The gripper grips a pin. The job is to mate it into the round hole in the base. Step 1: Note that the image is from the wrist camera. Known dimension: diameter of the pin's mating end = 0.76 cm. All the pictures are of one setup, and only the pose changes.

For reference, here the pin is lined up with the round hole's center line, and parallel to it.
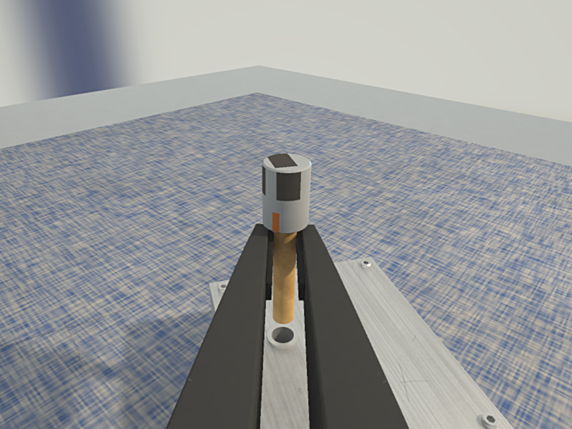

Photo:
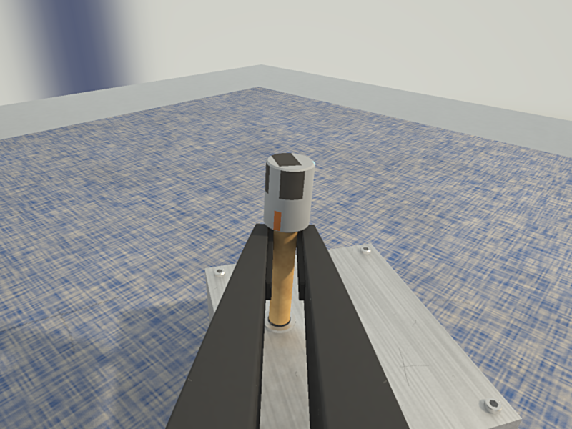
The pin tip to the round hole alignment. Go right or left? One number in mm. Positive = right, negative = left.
0.0
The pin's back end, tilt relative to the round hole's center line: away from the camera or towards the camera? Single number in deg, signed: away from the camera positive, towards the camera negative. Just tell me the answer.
+1
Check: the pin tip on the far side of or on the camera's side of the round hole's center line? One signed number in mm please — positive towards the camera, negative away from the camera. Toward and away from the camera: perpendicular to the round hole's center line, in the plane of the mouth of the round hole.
+0.1
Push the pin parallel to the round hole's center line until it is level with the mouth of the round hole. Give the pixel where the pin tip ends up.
[279, 319]
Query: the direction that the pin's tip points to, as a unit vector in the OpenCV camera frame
[-0.06, 0.88, 0.46]

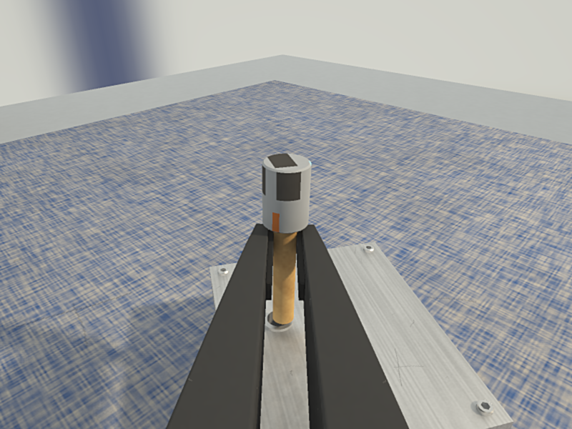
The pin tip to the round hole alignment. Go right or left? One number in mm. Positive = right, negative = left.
-1.8
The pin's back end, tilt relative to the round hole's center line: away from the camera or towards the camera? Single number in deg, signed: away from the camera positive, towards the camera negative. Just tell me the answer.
+1
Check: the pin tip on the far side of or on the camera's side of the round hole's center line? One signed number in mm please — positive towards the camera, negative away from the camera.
+2.5
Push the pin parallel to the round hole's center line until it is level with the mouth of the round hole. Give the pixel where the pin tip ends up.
[283, 322]
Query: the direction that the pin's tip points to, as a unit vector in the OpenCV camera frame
[-0.02, 0.88, 0.48]

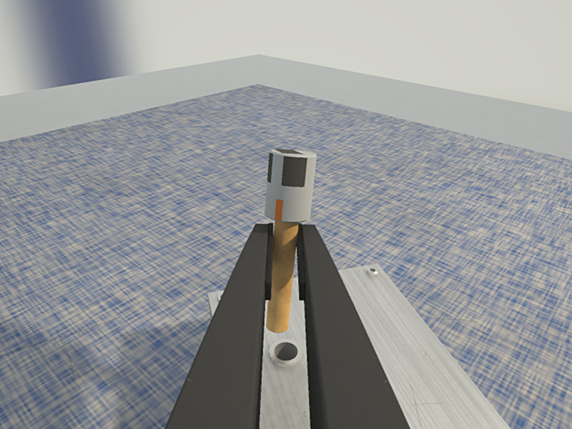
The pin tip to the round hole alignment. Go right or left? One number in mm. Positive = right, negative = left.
+3.3
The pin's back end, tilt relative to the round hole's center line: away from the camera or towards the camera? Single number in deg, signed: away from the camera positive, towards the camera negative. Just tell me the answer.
+15
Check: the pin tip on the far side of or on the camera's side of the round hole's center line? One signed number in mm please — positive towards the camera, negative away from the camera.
-2.0
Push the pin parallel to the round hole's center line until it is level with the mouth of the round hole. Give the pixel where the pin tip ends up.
[276, 346]
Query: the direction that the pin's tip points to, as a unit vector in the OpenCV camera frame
[-0.09, 0.96, 0.26]

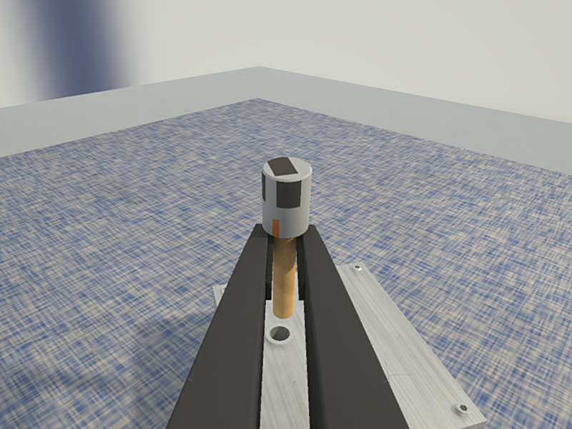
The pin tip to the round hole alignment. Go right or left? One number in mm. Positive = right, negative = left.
-1.1
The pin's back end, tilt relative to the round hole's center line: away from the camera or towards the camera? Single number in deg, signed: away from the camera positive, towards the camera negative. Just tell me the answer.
-6
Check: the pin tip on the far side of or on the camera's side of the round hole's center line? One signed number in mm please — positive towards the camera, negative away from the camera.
+8.8
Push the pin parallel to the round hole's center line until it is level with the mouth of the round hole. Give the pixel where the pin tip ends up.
[282, 349]
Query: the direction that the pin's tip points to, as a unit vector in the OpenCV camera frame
[-0.02, 0.82, 0.57]
